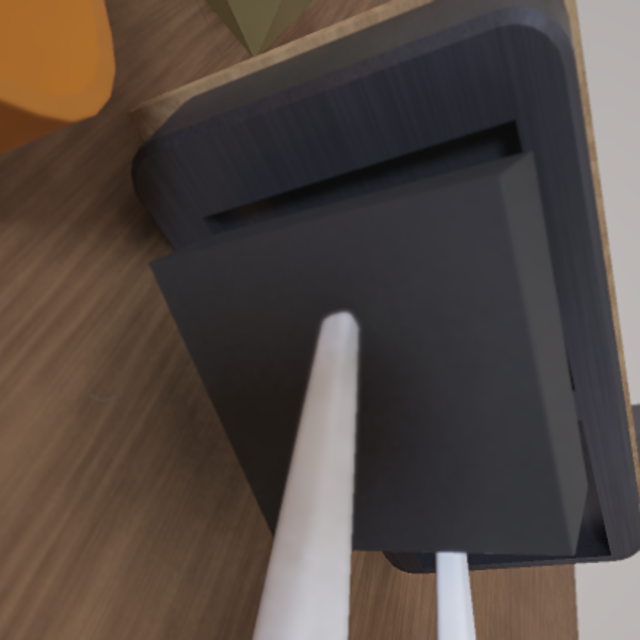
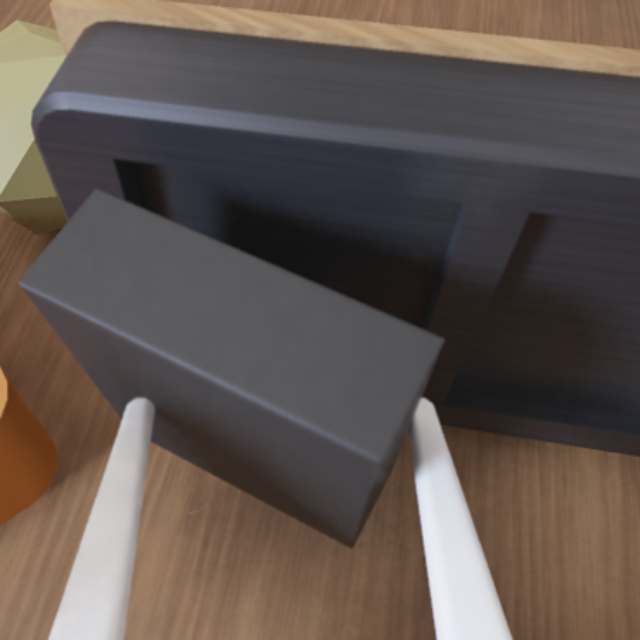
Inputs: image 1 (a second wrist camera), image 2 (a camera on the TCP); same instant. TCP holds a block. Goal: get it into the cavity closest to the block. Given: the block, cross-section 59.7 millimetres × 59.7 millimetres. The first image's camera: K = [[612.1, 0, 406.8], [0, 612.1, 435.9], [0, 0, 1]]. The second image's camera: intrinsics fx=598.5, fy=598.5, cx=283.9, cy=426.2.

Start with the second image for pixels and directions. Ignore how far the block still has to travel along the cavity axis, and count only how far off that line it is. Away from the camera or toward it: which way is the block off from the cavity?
toward

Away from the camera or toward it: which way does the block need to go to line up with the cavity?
away

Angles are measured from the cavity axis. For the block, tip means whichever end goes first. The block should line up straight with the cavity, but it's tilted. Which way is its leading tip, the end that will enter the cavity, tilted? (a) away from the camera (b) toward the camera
b

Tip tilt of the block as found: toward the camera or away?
As found, the tip is tilted 10° toward the camera.

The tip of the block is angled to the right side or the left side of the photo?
It is angled to the right side.
